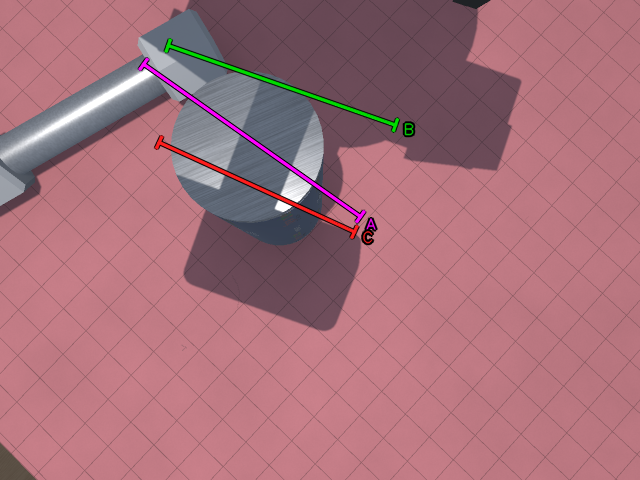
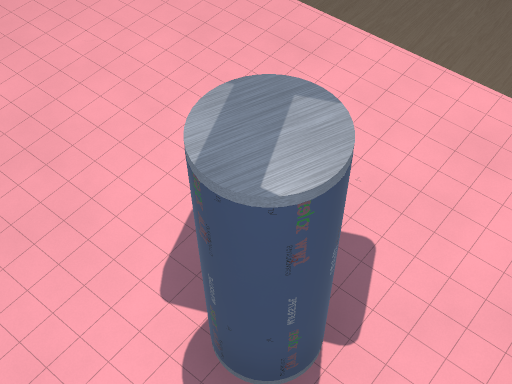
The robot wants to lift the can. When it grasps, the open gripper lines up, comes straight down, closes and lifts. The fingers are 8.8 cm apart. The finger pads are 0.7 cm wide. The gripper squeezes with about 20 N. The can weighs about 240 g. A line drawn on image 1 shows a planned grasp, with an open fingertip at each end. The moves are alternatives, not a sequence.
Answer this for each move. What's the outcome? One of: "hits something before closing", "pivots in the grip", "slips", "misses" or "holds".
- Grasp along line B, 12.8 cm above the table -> slips
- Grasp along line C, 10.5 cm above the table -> holds
